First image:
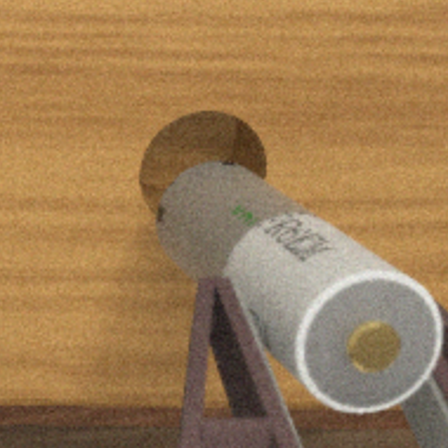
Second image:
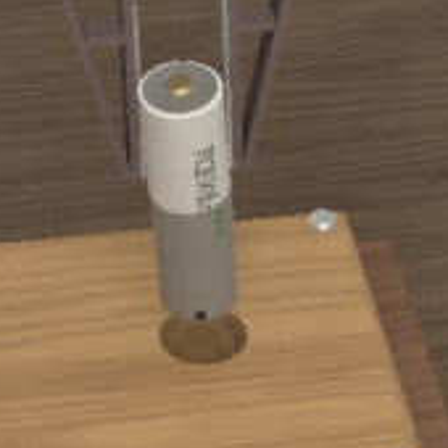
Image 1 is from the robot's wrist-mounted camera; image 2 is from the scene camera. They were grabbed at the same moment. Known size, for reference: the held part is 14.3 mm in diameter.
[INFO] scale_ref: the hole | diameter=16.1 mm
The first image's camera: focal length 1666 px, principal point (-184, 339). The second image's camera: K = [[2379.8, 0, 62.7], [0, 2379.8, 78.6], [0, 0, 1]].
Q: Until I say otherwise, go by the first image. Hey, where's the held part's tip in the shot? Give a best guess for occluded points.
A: (212, 217)
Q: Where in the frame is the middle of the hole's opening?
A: (203, 172)
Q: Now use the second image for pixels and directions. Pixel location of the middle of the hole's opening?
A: (203, 335)
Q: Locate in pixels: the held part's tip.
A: (199, 293)
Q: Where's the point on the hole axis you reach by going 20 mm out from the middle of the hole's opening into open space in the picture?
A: (202, 249)
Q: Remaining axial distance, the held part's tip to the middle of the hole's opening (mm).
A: 7 mm
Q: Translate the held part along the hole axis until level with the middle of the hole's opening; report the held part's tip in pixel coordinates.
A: (200, 322)
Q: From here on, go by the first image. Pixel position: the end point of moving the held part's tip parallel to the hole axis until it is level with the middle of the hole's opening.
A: (200, 198)
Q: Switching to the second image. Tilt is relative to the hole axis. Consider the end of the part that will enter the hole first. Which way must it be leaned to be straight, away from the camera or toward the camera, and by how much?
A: Toward the camera, 6°
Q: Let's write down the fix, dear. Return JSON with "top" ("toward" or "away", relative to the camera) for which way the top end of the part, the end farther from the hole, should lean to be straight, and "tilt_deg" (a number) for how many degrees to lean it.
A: {"top": "away", "tilt_deg": 6}
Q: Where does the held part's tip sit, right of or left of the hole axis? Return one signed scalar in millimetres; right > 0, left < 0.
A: -1
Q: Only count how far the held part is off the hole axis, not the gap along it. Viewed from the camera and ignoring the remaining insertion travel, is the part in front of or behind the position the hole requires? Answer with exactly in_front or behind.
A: behind
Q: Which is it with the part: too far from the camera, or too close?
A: Too far from the camera, 3 mm.
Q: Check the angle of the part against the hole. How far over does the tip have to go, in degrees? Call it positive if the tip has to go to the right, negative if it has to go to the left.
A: -3°
